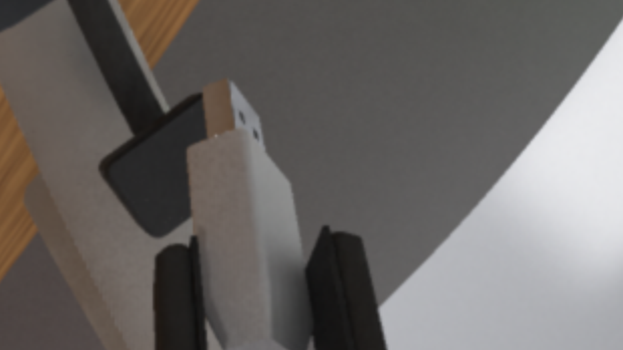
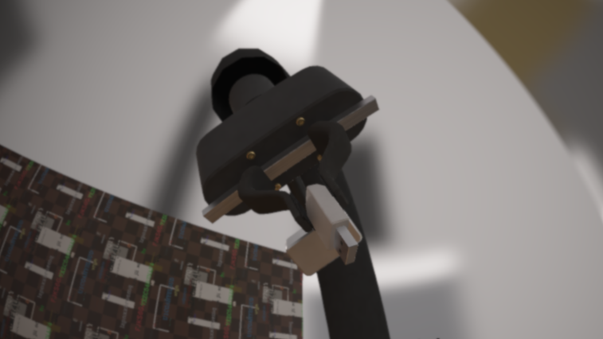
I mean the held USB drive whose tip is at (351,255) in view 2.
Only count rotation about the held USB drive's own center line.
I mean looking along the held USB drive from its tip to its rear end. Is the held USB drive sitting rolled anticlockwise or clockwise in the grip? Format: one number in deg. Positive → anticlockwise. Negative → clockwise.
-30.1
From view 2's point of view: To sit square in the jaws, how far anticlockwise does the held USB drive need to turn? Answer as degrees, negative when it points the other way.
30.1
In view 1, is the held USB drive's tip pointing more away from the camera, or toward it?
away
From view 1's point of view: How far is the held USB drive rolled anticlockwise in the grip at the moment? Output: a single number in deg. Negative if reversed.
30.1
